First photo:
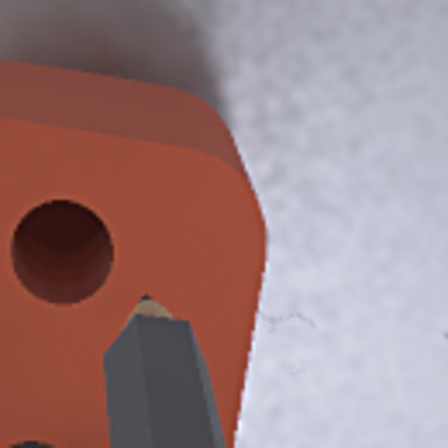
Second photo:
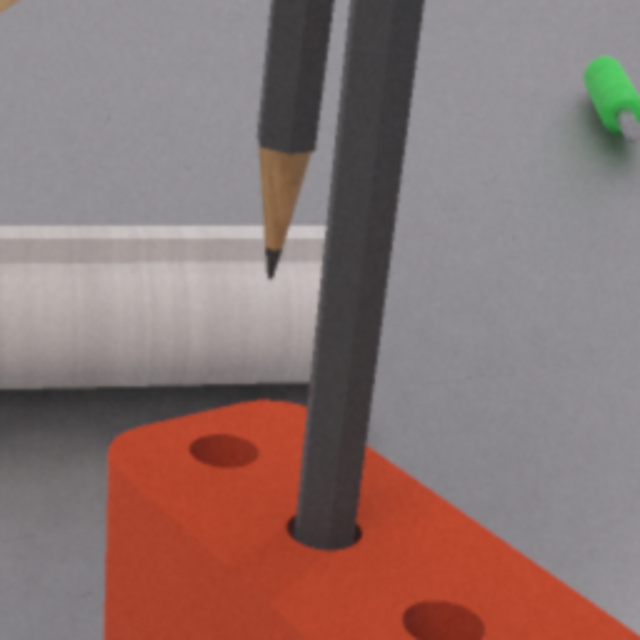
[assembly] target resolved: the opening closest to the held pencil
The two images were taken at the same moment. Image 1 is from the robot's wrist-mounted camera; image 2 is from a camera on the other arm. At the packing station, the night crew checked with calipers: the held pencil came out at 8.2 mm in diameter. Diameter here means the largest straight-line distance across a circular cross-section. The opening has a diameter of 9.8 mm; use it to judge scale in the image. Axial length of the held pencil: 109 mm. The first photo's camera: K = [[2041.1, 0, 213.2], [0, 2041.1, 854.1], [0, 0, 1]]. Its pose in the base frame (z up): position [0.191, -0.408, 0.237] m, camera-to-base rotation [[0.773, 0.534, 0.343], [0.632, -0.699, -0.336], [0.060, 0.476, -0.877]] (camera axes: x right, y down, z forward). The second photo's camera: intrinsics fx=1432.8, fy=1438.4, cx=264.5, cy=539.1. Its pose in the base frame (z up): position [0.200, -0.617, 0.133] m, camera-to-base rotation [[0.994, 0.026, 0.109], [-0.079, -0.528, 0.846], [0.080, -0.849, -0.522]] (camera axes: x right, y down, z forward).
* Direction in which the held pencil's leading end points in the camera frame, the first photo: [-0.07, -0.50, 0.86]
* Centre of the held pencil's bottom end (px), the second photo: x=270, y=278
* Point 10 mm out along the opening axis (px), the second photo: x=228, y=385
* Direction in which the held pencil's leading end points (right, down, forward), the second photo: [-0.11, 0.84, 0.53]

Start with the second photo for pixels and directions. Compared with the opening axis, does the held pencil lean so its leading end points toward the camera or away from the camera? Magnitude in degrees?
Away, 1 degree
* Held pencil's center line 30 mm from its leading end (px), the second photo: x=296, y=48
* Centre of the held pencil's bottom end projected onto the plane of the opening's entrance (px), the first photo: x=138, y=241
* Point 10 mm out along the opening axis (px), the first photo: x=61, y=277
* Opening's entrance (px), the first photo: x=62, y=253
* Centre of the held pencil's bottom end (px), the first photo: x=146, y=299
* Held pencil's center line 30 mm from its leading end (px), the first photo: x=163, y=410

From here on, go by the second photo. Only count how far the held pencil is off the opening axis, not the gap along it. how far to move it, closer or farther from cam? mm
closer, 5.8 mm
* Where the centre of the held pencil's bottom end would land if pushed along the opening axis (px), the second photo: x=256, y=434
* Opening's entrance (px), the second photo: x=224, y=450

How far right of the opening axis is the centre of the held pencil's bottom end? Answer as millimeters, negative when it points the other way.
4.4

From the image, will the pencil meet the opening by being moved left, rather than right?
Yes
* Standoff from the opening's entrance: 23.3 mm

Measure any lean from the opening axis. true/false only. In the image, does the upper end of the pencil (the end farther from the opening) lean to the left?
false
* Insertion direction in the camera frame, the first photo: [-0.06, -0.48, 0.88]

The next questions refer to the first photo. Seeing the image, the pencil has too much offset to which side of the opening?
The right
